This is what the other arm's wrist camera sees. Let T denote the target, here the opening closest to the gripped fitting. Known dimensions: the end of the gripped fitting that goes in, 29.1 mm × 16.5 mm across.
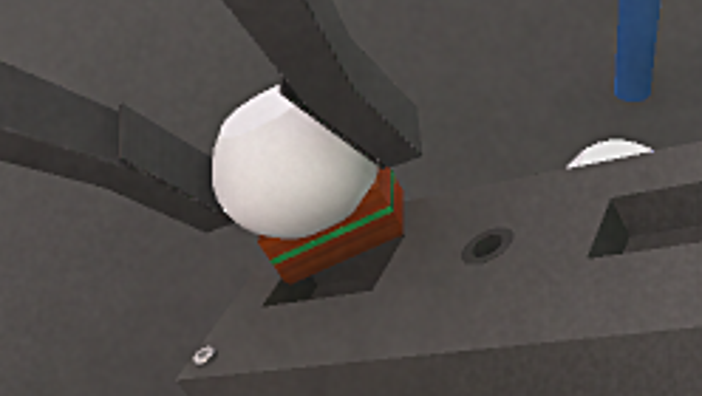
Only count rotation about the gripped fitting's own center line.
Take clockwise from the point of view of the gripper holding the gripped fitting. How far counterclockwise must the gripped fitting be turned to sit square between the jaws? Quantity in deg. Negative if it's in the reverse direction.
-12
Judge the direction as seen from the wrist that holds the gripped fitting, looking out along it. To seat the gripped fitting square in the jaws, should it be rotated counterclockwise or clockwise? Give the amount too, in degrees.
Clockwise, 12 deg
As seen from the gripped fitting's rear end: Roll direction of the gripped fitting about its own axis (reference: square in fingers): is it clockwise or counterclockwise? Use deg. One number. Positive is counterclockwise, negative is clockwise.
12
